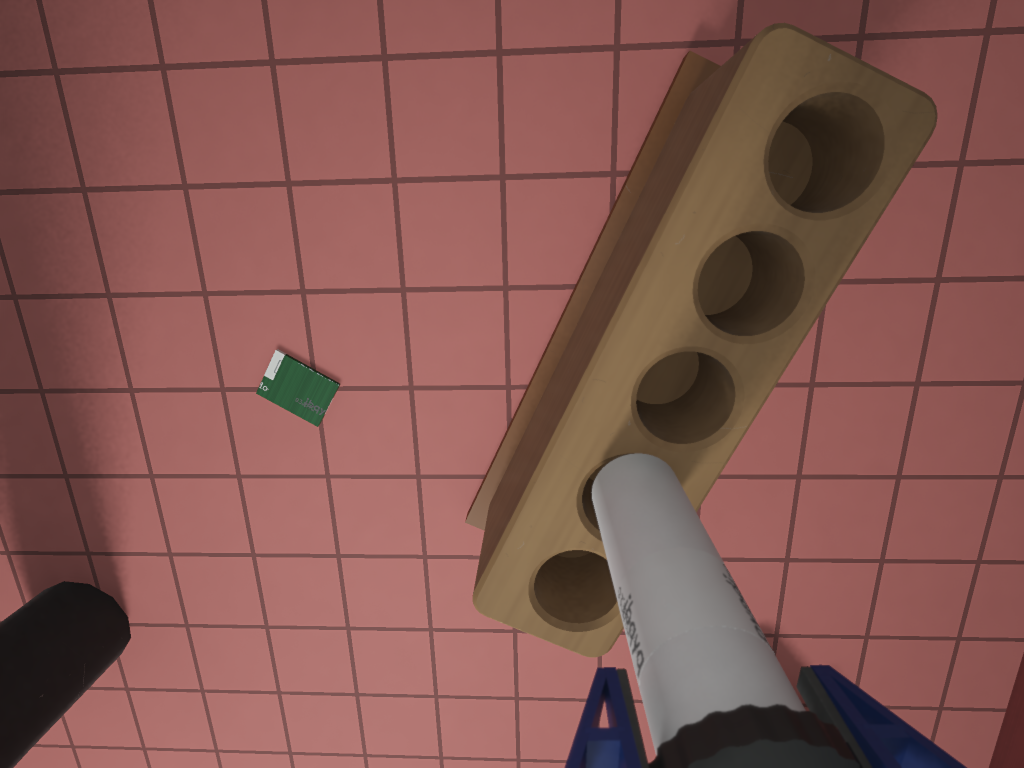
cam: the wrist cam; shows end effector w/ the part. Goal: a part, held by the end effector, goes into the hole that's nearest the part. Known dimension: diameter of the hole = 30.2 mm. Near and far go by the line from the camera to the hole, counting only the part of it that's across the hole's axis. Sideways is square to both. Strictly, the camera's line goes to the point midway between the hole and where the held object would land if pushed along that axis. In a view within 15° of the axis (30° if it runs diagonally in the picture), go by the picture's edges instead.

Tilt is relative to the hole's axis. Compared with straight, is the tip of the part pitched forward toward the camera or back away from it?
The tip is pitched forward toward the camera.
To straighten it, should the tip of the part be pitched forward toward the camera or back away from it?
The tip should be pitched back away from the camera.
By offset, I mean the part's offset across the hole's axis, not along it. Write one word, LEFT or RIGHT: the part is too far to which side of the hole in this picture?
RIGHT
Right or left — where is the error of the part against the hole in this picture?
Right
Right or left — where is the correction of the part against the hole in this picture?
Left
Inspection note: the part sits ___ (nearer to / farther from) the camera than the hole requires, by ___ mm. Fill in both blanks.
Nearer to, 5.2 mm
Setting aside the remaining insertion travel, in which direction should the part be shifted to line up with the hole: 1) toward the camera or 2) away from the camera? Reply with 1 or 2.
2
